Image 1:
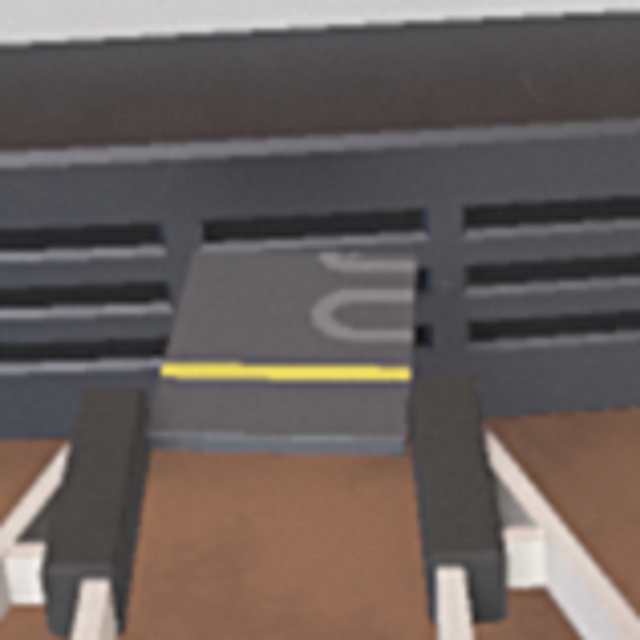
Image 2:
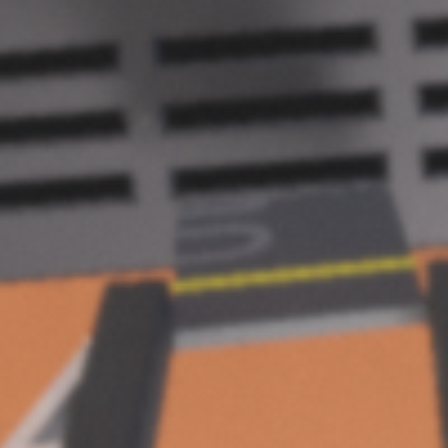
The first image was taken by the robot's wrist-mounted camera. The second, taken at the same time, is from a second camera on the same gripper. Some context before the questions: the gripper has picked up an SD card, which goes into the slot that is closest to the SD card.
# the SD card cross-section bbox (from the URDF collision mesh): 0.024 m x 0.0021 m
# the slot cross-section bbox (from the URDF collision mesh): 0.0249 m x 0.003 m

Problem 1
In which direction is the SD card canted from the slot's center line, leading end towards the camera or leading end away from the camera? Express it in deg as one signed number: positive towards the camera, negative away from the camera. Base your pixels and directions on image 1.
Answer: -1
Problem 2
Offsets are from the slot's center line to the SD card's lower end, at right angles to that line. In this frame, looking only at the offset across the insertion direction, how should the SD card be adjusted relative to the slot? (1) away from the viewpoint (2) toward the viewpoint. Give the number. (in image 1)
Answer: 1
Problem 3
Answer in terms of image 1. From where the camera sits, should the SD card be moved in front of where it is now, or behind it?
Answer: behind
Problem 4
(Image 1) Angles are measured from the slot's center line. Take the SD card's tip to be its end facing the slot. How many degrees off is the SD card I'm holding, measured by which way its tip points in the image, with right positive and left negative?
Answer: 5°
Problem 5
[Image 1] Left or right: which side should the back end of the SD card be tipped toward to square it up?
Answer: Right
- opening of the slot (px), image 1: (313, 230)
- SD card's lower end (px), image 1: (304, 259)
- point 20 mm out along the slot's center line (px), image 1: (314, 335)
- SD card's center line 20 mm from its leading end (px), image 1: (287, 369)
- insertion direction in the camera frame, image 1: [-0.06, -0.45, 0.89]
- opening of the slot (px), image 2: (278, 175)
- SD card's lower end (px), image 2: (284, 203)
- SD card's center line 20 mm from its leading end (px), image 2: (294, 275)
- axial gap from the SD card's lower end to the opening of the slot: 7.1 mm
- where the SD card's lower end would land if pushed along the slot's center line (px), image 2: (286, 182)
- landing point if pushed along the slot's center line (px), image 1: (304, 224)
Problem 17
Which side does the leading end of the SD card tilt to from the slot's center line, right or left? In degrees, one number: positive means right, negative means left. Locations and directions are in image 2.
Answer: -5
